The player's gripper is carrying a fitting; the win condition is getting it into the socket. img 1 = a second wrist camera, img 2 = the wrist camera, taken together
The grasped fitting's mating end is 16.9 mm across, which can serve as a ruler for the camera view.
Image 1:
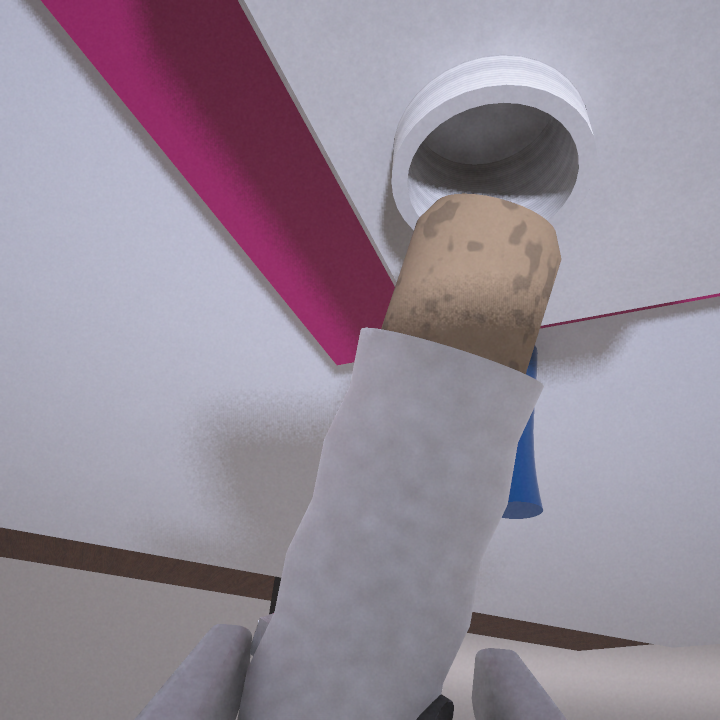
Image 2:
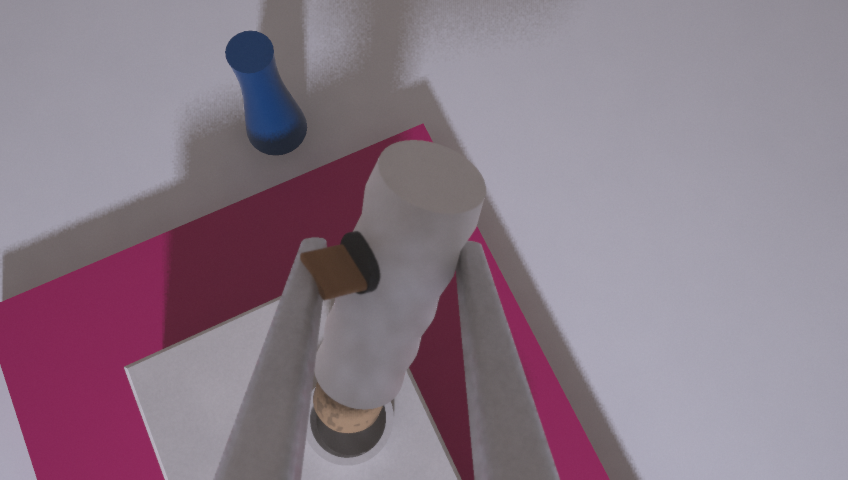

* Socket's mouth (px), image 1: [490, 181]
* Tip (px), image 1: [493, 223]
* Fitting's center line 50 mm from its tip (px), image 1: [357, 645]
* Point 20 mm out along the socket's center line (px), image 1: [503, 315]
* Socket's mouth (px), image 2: [348, 417]
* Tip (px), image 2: [344, 407]
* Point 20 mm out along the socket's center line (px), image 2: [343, 416]
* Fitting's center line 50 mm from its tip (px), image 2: [395, 273]
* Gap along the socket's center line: 4.1 mm
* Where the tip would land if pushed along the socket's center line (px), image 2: [345, 407]
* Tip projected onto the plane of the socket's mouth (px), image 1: [491, 199]
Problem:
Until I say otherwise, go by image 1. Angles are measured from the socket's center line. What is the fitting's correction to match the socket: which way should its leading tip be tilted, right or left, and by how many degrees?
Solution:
Left, 21.9 degrees
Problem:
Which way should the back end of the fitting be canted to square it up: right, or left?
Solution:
It should be canted right.
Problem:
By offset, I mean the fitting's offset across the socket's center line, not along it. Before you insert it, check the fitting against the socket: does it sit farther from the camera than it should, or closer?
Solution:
Farther
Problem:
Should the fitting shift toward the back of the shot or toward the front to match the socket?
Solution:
Toward the front
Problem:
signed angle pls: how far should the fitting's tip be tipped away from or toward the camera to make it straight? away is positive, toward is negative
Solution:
+25.7°
